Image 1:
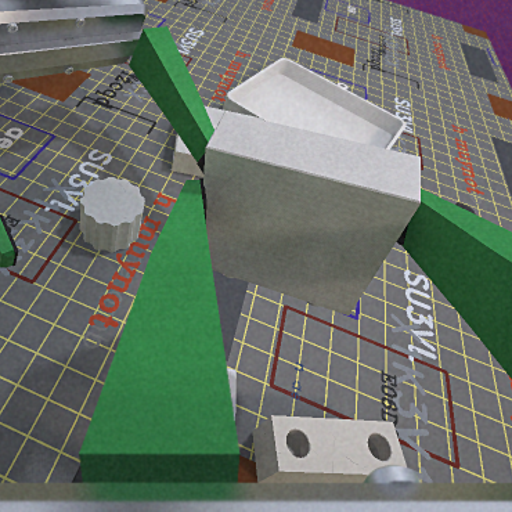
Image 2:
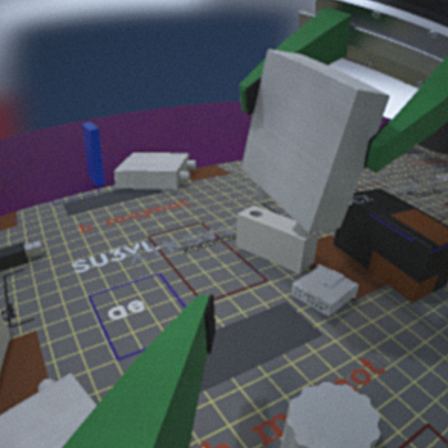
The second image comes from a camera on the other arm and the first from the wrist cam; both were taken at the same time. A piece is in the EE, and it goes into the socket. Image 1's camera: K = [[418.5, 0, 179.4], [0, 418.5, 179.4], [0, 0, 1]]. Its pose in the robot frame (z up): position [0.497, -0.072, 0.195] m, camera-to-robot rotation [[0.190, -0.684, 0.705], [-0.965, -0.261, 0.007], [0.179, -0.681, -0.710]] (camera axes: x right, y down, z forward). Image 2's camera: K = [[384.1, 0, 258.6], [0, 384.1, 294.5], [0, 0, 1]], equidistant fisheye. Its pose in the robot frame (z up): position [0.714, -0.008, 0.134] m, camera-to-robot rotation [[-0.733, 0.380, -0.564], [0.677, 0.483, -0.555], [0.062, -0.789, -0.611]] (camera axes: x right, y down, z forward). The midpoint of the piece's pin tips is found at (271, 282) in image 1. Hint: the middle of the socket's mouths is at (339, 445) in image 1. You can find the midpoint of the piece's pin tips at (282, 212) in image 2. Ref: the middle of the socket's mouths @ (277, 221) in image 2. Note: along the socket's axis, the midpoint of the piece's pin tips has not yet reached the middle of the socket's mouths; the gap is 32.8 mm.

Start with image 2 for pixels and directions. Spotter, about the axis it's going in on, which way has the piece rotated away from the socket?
Clockwise

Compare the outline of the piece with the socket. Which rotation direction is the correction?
Counterclockwise

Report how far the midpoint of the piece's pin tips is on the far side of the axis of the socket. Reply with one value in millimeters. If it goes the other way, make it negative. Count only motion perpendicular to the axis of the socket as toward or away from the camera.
-56.3

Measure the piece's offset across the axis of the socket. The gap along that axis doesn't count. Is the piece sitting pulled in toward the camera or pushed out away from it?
Pulled in toward the camera, 56.3 mm.

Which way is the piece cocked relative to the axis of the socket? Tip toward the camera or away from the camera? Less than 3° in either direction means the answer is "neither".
away

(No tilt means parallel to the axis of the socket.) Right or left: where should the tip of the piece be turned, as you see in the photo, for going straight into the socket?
right

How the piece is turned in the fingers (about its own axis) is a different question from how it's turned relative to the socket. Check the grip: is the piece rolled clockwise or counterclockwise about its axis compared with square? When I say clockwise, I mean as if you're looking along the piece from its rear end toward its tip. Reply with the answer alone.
clockwise
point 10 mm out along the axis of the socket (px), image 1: (351, 438)
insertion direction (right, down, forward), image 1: [-0.18, 0.68, 0.71]
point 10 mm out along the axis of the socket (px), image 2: (278, 207)
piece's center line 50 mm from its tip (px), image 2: (311, 112)
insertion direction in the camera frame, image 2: [-0.06, 0.79, 0.61]
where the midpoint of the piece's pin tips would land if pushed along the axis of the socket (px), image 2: (276, 270)
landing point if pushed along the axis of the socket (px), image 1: (247, 319)
